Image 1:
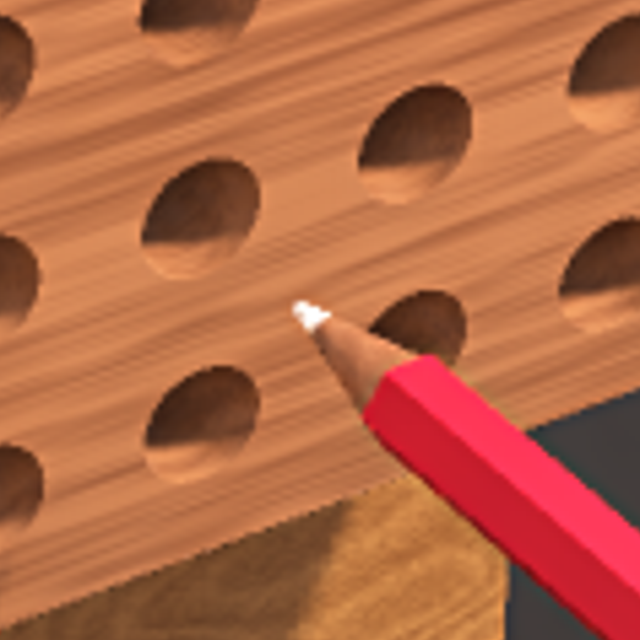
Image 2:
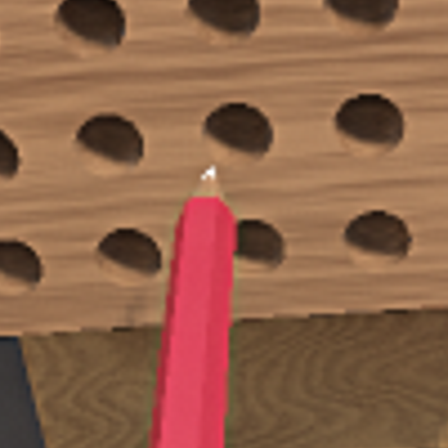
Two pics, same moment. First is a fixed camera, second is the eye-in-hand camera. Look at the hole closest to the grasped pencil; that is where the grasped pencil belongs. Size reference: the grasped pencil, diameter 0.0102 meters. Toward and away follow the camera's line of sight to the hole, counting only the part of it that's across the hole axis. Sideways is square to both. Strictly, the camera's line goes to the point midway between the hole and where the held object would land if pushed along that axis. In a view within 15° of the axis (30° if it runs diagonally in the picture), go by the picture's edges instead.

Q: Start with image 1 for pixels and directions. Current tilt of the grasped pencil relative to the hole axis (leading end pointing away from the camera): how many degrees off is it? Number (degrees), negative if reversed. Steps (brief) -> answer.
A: If it were straight, the grasped pencil would be seen about 47° from end-on
It's seen about 50° from end-on
Its back end leans 50 - 47 = 3° farther from the camera, so its leading end points closer to the camera
=> -3

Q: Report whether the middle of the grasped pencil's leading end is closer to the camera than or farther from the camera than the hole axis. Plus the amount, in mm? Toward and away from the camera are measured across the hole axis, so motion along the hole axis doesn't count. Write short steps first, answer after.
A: Image 1: leading end at (299,307), hole at (201,219)
Image 2: leading end at (211,171), hole at (237,135)
Let g be the gap along the axis, d the offset away from image 1's camera, and s the offset downward in image 1
s ≈ 0.1 mm
In image 1 it looks 12.5 mm out along the axis: 0.71 g + 0.7 d = 12.5
In image 2 it looks -3.3 mm across the axis (right is positive): 0.81 d - 0.58 s = -3.3
Solving: g = 21.6 mm, d = -4.0 mm
=> 4.0 mm closer
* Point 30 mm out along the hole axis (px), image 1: (370,370)
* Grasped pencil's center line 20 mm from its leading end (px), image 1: (424,416)
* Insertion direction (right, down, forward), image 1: [-0.50, -0.47, 0.72]
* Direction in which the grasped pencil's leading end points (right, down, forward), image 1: [-0.54, -0.50, 0.68]
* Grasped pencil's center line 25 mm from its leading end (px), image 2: (203,245)
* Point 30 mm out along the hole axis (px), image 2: (222,208)
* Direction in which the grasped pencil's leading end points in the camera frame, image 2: [-0.12, -0.64, 0.76]
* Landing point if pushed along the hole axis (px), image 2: (222,121)
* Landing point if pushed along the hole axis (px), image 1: (179,200)
